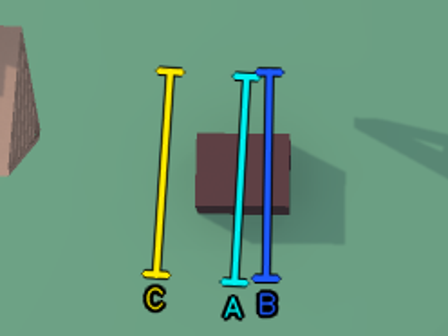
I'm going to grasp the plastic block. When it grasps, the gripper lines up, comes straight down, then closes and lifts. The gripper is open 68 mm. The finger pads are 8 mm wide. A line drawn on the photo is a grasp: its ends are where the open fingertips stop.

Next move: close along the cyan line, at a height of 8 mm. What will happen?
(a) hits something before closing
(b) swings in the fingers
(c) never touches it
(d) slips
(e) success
e
